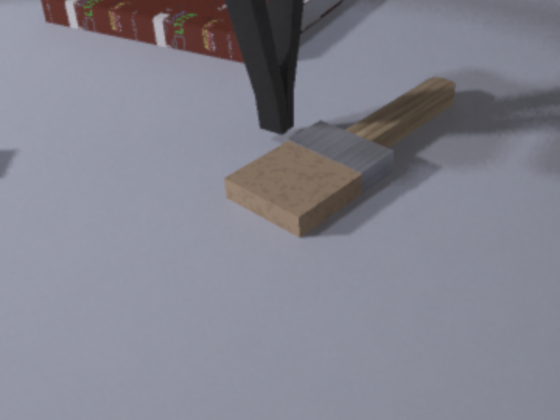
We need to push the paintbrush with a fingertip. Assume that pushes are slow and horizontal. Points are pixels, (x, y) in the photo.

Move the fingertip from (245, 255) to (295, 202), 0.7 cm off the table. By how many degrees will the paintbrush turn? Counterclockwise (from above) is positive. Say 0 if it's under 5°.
0
